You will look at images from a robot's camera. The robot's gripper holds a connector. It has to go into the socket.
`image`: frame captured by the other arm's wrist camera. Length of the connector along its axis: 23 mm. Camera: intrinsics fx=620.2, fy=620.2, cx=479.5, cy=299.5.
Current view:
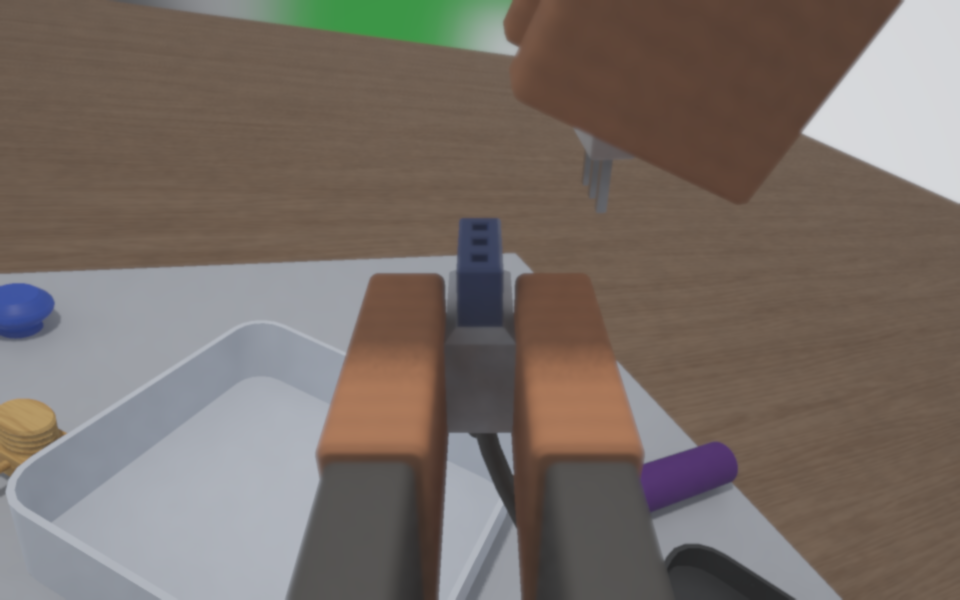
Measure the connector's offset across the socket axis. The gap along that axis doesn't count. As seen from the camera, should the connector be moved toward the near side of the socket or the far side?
near
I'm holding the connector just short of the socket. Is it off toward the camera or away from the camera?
It's off away from the camera.
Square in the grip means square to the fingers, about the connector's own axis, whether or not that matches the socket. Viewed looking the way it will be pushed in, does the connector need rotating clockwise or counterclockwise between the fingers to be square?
clockwise
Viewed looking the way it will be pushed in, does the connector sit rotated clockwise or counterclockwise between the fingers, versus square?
counterclockwise
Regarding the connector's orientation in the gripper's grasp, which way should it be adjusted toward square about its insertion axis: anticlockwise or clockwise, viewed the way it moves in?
Clockwise
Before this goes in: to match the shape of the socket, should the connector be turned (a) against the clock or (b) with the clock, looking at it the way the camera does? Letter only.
b
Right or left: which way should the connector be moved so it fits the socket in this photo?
left
